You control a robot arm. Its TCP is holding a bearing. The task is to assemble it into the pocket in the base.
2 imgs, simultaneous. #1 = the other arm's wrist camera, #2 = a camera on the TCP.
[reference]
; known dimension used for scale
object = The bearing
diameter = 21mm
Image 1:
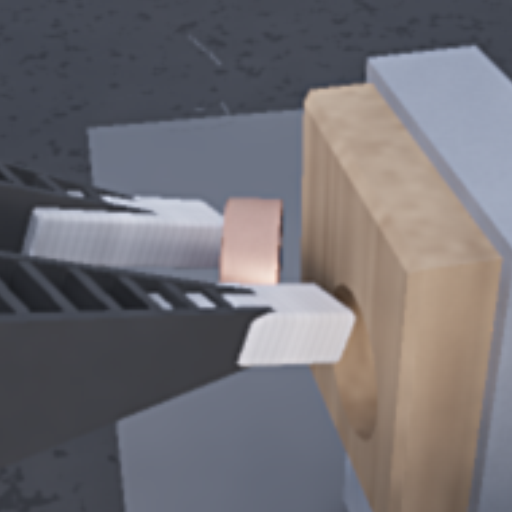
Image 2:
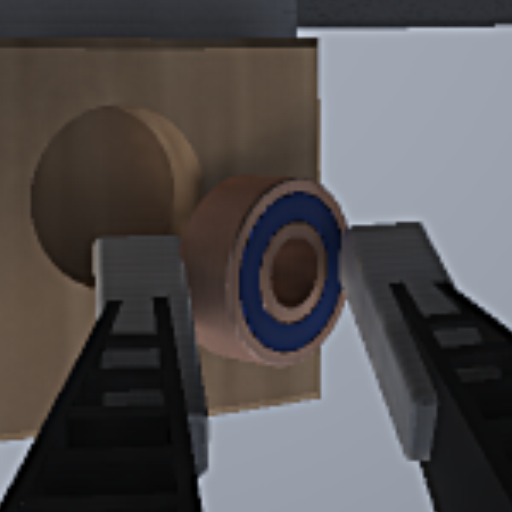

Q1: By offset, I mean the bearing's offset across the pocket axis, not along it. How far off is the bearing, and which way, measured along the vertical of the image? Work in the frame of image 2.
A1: 4.9 mm toward the bottom
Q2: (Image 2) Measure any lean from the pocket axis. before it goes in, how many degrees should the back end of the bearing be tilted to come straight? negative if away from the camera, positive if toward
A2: +17°
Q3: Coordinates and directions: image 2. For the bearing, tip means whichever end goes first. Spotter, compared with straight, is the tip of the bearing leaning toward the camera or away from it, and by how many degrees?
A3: Toward the camera, 17°
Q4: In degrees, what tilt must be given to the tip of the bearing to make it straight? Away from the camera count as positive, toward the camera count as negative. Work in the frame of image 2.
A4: +17°
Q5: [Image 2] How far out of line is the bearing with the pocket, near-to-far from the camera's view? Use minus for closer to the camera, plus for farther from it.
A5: +13.4 mm
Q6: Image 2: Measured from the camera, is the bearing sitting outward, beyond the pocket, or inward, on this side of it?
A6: Outward
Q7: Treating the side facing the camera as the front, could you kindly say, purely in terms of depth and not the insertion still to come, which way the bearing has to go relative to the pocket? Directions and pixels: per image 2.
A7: Toward the front
